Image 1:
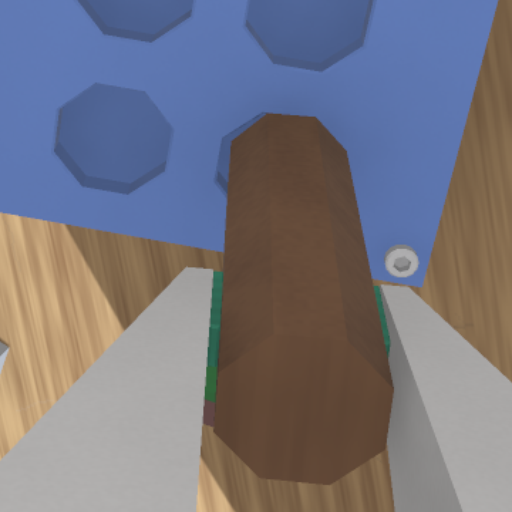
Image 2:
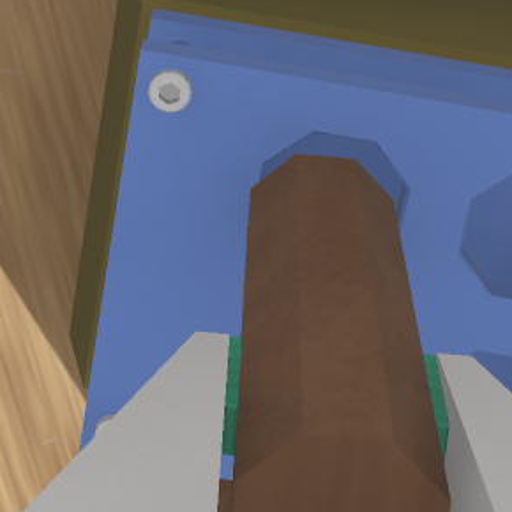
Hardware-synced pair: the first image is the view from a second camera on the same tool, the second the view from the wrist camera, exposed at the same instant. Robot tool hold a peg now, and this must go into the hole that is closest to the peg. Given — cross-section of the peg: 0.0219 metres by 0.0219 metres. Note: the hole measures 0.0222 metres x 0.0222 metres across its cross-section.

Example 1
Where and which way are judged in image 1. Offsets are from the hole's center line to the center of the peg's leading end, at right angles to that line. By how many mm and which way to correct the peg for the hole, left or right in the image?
1.9 mm left

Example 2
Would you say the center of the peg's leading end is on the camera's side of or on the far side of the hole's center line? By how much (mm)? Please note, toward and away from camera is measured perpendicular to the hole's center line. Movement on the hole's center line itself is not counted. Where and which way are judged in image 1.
Camera's side, 1.7 mm

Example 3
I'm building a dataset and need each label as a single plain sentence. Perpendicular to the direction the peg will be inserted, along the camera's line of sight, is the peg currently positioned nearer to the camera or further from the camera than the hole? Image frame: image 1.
It is positioned nearer to the camera.
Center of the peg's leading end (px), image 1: (286, 167)
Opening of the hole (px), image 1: (276, 170)
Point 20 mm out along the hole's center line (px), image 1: (278, 221)
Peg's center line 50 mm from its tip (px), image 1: (296, 322)
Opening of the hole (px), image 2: (330, 203)
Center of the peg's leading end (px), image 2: (319, 221)
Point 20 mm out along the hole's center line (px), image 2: (335, 266)
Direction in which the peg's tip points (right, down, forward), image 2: [0.08, -0.29, 0.95]
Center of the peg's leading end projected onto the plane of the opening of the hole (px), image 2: (318, 214)
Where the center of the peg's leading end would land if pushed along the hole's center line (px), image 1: (286, 162)
